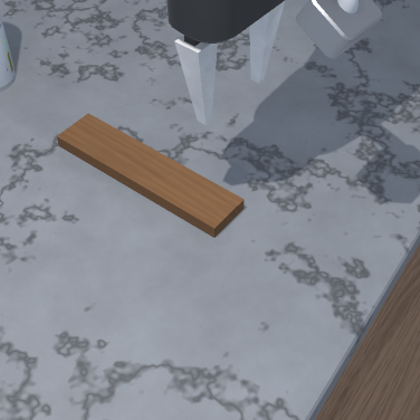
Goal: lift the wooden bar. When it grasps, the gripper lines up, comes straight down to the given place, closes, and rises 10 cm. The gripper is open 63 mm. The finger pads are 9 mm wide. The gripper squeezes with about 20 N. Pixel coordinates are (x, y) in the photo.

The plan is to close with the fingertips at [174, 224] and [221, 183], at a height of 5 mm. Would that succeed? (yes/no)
yes
